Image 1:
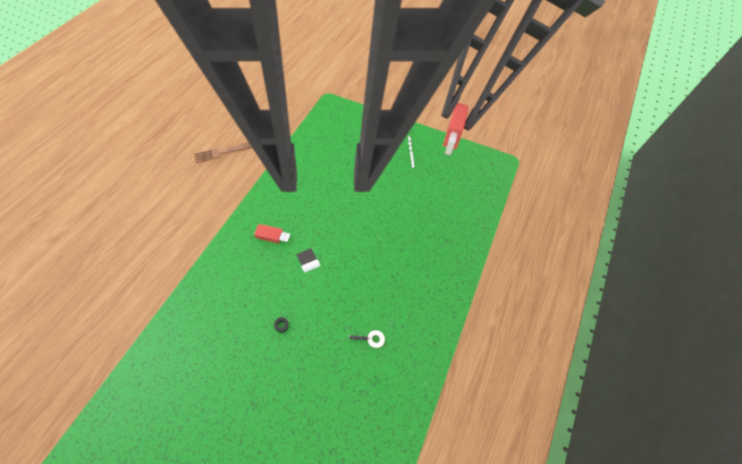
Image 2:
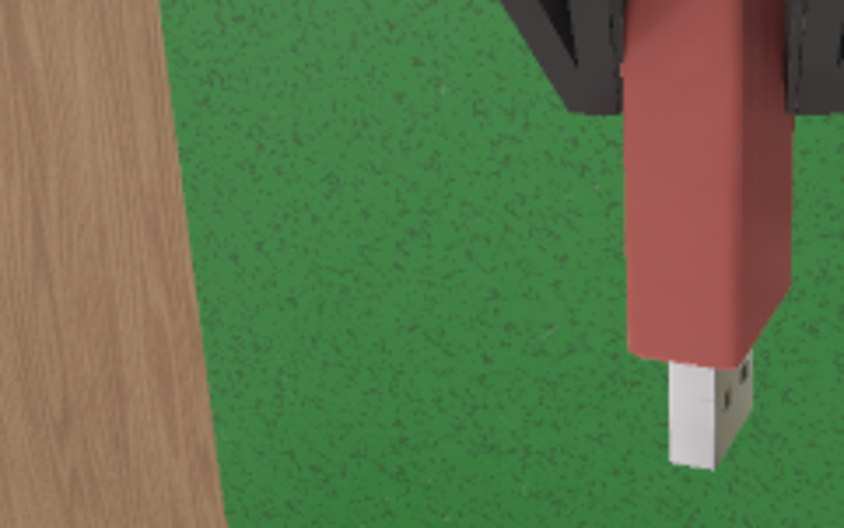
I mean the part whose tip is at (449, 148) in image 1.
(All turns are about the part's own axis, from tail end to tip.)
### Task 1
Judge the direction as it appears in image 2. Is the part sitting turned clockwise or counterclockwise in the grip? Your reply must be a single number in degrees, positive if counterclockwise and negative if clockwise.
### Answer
-18
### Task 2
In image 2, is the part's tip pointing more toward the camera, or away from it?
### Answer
Away
